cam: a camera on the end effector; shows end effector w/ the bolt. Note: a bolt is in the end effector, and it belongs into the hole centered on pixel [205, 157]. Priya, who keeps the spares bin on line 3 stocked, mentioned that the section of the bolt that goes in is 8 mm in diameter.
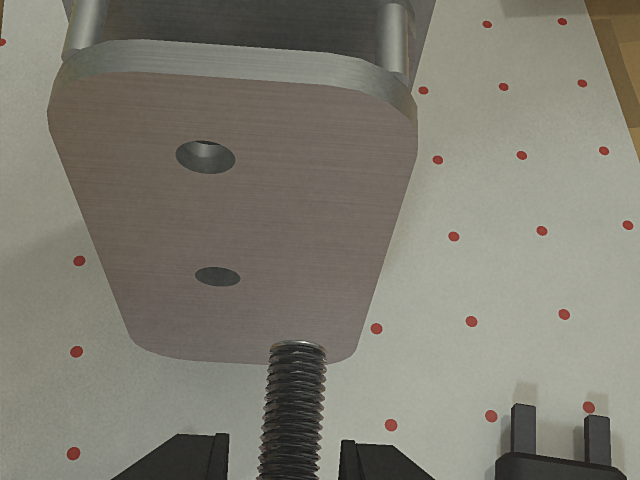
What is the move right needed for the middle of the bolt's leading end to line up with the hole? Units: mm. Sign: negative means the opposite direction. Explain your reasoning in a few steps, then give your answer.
Tip at (298, 349), hole at (205, 157)
Gap along the axis ≈ 33.8 mm
Pushed straight in, it lands at (309, 140)
Its miss has a component of 101.9 px right
Scale that way ≈ 6.42 px/mm
Offset = 101.9 / 6.42 = 15.9 mm
Final answer: -15.9
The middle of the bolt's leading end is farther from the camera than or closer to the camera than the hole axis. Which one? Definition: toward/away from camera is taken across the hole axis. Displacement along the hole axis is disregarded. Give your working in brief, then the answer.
Tip at (298, 349), hole at (205, 157)
Gap along the axis ≈ 33.8 mm
Pushed straight in, it lands at (309, 140)
Its miss has a component of 27.5 px closer to the camera
Scale that way ≈ 3.61 px/mm
Offset = 27.5 / 3.61 = 7.6 mm
Final answer: Closer
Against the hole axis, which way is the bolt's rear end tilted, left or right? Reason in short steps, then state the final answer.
Tip at (298, 349)
10 mm back along its center line: (292, 423)
If it were straight, that would be at (295, 423)
The difference has a component of 2.8 px left
At about 7.81 px/mm, that's 2.8 / 7.81 = 0.4 mm
Its rear end leans asin(0.4 / 10) = 2° that way, so its tip points right
Final answer: Left
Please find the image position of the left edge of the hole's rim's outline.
(175, 155)
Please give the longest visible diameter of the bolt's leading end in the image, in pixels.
57 px
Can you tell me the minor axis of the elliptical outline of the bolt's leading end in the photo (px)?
19 px
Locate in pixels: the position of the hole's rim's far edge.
(205, 173)
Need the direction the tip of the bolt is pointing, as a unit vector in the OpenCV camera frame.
[0.07, -0.89, 0.45]
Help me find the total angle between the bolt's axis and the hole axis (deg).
2°
